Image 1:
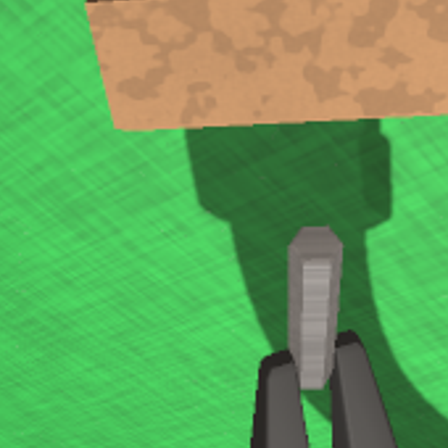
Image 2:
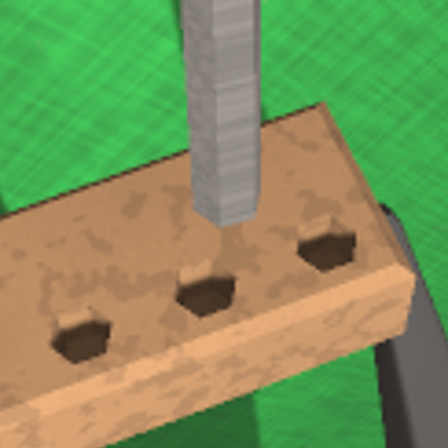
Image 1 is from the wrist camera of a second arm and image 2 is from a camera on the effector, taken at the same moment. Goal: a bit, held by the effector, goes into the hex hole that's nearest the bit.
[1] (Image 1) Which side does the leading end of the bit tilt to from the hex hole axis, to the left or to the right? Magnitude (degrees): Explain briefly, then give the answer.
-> Leading end at [316, 243]
30 mm back along its center line: [312, 343]
If it were straight, that would be at [328, 369]
The difference has a component of 14.1 px to the left
At about 5.95 px/mm, that's 14.1 / 5.95 = 2.4 mm
Its tail end leans asin(2.4 / 30) = 5° that way, so its leading end points to the right
Answer: 5° right

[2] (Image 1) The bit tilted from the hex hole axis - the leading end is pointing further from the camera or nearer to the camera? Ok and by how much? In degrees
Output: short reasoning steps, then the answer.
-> Leading end at [316, 243]
30 mm back along its center line: [312, 343]
If it were straight, that would be at [328, 369]
The difference has a component of 24.3 px further from the camera
At about 4.67 px/mm, that's 24.3 / 4.67 = 5.2 mm
Its tail end leans asin(5.2 / 30) = 10° that way, so its leading end points nearer to the camera
Answer: 10° nearer

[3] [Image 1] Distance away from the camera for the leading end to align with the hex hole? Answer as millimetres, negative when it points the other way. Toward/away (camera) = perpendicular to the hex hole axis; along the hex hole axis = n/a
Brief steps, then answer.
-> Image 1: leading end at [316, 243], hex hole at [326, 91]
Image 2: leading end at [227, 203], hex hole at [205, 288]
Let g be the gap along the axis, d the offset away from image 1's camera, and s the offset to the right in image 1
s ≈ -3.0 mm
In image 1 it looks 21.5 mm out along the axis: 0.81 g - 0.59 d - 0.01 s = 21.5
In image 2 it looks 9.0 mm out along the axis: 0.43 g + 0.88 d - 0.19 s = 9.0
Solving: g = 24.7 mm, d = -2.5 mm
Answer: 2.5

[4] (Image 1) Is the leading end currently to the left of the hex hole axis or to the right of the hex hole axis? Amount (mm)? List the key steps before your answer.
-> Leading end at [316, 243], hex hole at [326, 91]
Gap along the axis ≈ 24.6 mm
Pushed straight in, it lands at [303, 105]
Its miss has a component of 23.6 px to the left
Scale that way ≈ 7.88 px/mm
Offset = 23.6 / 7.88 = 3.0 mm
Answer: 3.0 mm left
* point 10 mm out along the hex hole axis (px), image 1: [330, 151]
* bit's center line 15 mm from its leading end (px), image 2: [224, 108]
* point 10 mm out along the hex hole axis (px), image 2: [200, 252]
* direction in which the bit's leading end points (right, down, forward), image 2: [0.04, 0.61, 0.79]
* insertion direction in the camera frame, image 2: [0.06, 0.45, 0.89]
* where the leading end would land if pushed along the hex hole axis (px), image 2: [234, 298]

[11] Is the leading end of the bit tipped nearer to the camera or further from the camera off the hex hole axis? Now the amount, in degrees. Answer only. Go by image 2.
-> 11° nearer

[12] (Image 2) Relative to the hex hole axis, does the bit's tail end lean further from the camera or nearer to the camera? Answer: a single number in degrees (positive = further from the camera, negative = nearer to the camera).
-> 11
